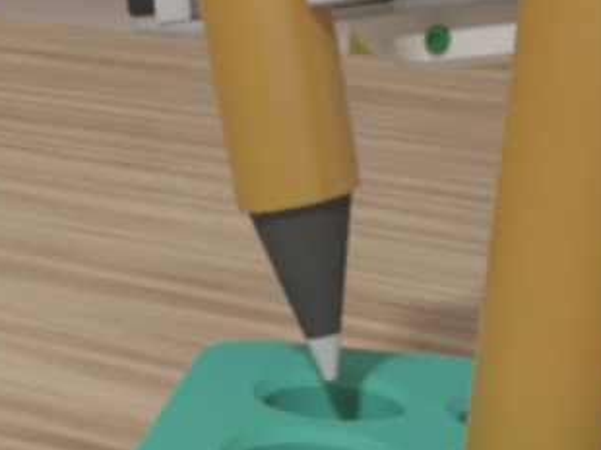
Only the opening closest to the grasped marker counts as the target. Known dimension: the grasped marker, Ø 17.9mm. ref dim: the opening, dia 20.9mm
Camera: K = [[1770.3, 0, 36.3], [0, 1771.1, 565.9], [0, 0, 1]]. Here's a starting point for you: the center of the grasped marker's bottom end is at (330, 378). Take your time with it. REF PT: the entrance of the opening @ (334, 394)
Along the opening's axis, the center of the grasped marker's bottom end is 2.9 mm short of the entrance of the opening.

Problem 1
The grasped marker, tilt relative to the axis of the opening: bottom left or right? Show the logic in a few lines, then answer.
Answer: Bottom at (330, 378)
50 mm back along its center line: (270, 31)
If it were straight, that would be at (362, 24)
The difference has a component of 92.3 px left
At about 7.36 px/mm, that's 92.3 / 7.36 = 12.5 mm
Its back end leans asin(12.5 / 50) = 14° that way, so its bottom points right
=> right
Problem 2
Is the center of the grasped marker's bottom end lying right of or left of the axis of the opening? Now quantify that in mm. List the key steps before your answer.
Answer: Bottom at (330, 378), opening at (334, 394)
Gap along the axis ≈ 2.9 mm
Pushed straight in, it lands at (328, 397)
Its miss has a component of 5.1 px left
Scale that way ≈ 6.84 px/mm
Offset = 5.1 / 6.84 = 0.7 mm
=> left, 0.7 mm
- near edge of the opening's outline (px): (332, 416)
